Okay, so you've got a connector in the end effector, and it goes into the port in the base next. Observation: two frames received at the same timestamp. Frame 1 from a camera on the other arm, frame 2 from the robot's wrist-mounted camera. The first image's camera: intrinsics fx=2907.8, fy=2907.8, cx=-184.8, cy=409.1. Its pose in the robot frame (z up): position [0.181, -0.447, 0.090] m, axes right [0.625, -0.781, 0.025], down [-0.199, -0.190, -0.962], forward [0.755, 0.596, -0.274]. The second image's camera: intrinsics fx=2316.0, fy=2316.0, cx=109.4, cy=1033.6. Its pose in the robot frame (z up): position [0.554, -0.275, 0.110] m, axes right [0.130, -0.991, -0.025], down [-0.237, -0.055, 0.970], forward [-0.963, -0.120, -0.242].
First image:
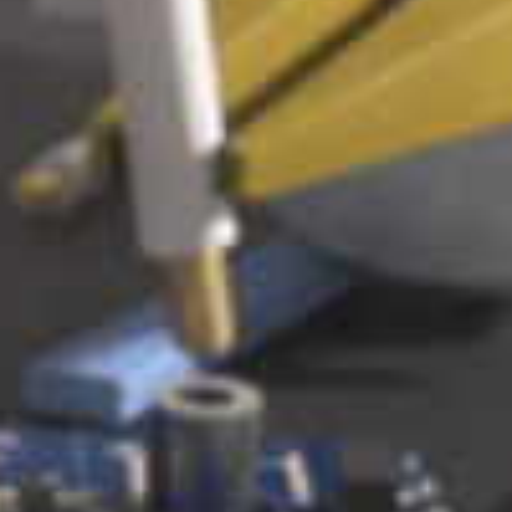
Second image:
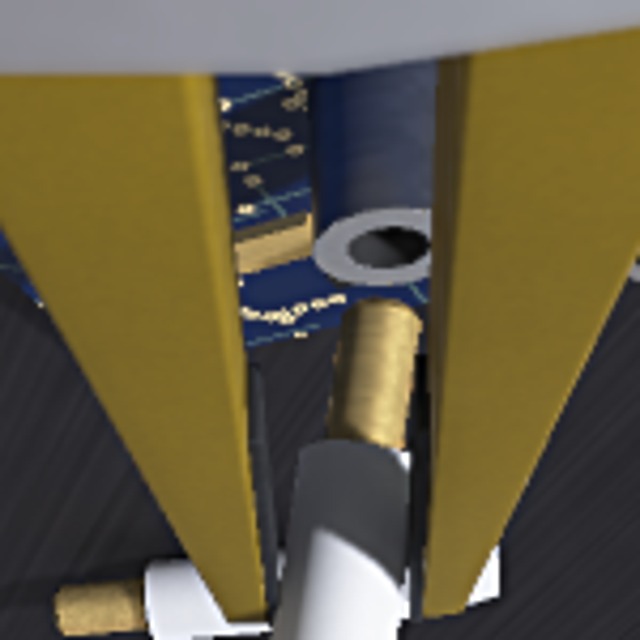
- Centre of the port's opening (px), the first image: [205, 396]
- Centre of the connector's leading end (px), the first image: [202, 350]
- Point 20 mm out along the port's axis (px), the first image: [220, 193]
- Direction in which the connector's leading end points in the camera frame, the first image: [0.18, 0.92, 0.36]
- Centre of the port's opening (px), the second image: [388, 247]
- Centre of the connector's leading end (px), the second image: [382, 308]
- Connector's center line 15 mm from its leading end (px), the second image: [351, 517]
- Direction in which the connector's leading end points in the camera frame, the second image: [0.15, -0.99, 0.06]
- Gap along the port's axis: 5 mm
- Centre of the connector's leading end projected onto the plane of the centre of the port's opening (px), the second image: [380, 248]
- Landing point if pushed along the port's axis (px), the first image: [199, 395]
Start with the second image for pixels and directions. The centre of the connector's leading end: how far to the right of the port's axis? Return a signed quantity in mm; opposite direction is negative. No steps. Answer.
-1
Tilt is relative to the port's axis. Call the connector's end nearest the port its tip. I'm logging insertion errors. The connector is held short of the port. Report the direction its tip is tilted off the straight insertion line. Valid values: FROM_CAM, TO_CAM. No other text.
TO_CAM
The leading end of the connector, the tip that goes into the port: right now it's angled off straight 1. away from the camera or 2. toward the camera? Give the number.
2
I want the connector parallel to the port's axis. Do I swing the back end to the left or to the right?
Right
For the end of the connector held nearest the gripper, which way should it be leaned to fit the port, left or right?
right
